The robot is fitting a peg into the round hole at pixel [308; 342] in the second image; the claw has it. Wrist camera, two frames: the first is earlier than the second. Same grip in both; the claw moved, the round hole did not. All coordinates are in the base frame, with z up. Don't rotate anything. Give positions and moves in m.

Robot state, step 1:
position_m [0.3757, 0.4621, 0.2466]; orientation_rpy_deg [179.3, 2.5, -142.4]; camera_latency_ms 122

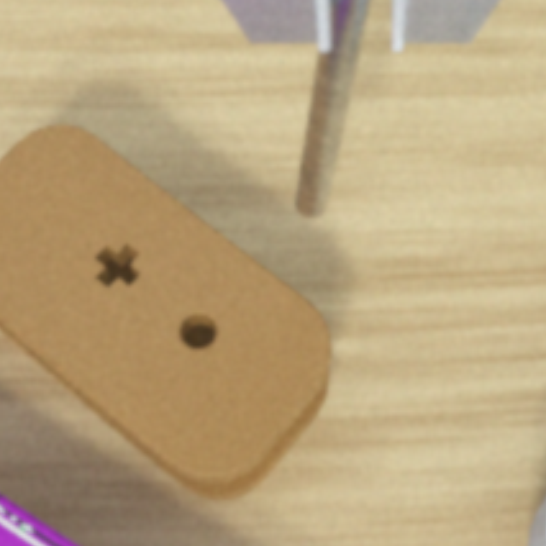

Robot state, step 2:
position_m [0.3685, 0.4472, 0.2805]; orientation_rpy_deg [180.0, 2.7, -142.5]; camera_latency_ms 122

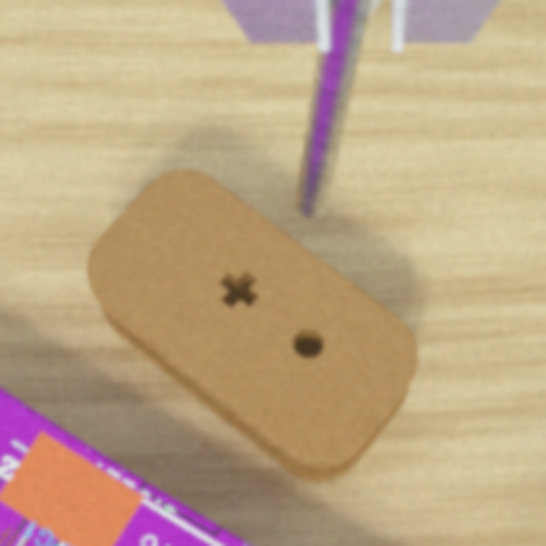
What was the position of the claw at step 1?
[0.3757, 0.4621, 0.2466]

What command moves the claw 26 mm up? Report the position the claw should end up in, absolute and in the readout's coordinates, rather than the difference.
[0.3685, 0.4472, 0.3065]
